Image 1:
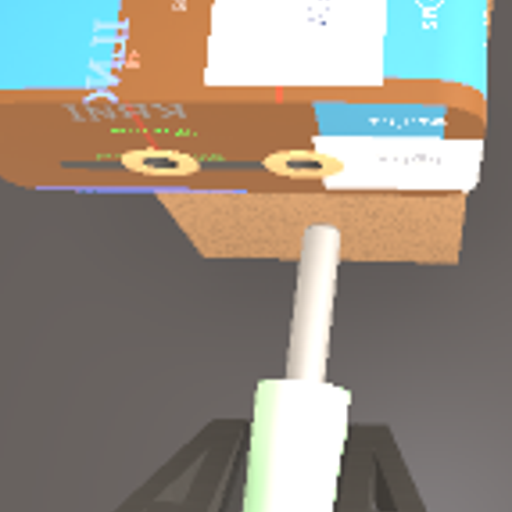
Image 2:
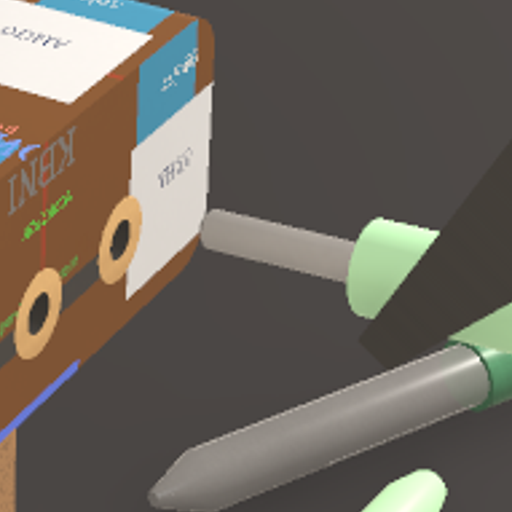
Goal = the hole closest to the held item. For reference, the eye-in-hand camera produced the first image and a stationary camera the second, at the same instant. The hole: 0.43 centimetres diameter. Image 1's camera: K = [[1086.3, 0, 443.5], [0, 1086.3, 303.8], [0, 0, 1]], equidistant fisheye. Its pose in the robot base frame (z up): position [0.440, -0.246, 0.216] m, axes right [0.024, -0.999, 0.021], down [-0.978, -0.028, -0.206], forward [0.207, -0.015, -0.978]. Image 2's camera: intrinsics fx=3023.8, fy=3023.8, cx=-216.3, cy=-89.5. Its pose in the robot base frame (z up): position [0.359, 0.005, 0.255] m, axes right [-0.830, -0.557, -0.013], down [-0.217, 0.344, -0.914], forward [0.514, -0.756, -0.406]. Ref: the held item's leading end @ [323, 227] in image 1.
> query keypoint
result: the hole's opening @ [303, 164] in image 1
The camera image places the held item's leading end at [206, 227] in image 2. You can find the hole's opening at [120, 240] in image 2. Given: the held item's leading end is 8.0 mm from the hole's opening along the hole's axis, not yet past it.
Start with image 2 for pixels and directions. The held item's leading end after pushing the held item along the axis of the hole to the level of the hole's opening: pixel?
[134, 205]
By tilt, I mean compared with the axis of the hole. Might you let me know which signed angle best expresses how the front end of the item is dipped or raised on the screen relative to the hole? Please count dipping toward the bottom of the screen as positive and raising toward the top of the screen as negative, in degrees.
+3°
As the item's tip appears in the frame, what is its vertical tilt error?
Tip tilted down
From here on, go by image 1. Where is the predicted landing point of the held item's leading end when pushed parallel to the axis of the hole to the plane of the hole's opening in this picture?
[327, 157]
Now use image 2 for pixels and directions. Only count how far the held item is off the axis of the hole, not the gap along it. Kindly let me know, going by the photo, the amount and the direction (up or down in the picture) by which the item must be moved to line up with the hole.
Down, 3.7 mm
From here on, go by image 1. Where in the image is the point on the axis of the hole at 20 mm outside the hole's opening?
[293, 340]
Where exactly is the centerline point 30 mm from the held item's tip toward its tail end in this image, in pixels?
[290, 505]
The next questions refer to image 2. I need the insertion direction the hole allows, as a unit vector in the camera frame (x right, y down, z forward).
[-0.83, -0.22, 0.51]
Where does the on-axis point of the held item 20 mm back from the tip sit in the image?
[389, 271]
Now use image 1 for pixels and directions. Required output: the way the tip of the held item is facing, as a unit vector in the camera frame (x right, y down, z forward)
[0.08, -0.95, 0.30]
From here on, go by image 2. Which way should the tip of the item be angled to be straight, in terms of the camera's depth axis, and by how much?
Toward the camera, 6°
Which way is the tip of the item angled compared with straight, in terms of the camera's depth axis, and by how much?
Away from the camera, 6°
